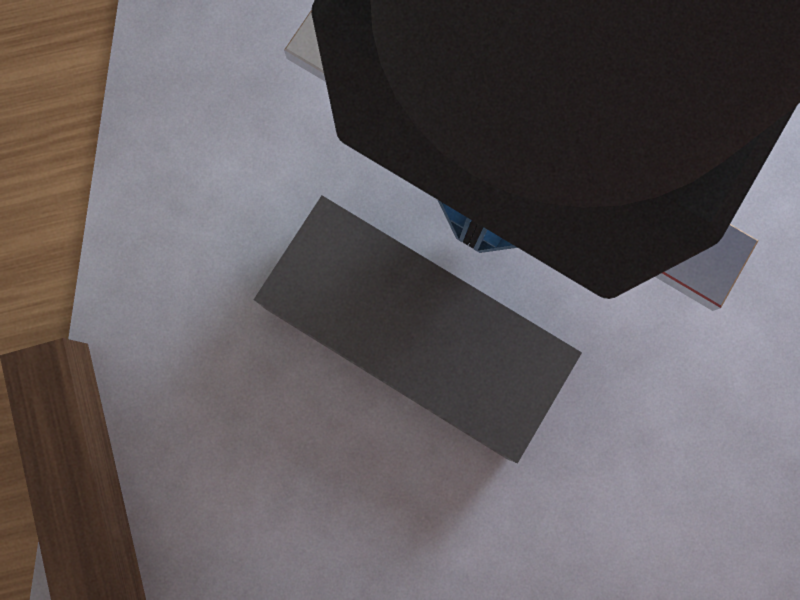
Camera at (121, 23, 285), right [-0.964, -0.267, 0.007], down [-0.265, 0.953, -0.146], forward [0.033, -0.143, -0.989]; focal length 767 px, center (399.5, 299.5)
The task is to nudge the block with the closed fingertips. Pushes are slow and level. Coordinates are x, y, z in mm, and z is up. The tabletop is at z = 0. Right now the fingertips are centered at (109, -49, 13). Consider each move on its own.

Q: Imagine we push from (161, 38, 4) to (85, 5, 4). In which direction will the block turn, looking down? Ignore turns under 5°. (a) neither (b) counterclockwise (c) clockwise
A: b

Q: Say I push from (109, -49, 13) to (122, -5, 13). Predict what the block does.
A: It slides along with almost no turn.

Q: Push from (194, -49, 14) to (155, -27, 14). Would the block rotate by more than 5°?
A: No.

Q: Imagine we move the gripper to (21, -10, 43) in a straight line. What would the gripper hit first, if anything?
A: Nothing

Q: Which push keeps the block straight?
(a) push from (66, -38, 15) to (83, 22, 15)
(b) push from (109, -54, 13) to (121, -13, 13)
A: (b)

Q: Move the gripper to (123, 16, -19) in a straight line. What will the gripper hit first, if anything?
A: The block
